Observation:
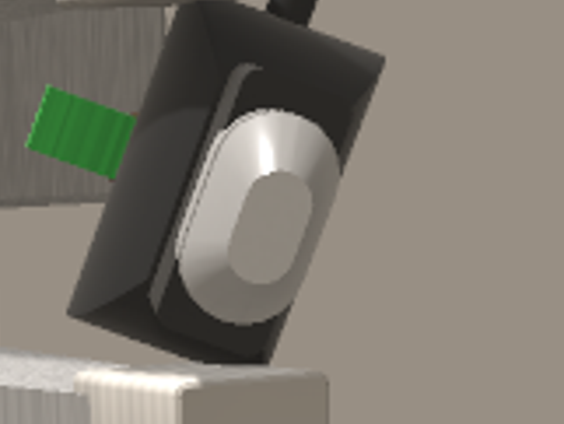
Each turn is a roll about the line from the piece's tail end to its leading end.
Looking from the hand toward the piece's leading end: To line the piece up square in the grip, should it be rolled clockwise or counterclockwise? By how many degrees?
clockwise, 23°
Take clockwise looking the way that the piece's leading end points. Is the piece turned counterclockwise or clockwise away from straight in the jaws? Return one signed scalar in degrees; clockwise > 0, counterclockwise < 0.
-23
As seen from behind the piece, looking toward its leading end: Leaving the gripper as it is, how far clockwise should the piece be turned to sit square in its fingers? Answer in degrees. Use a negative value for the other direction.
23
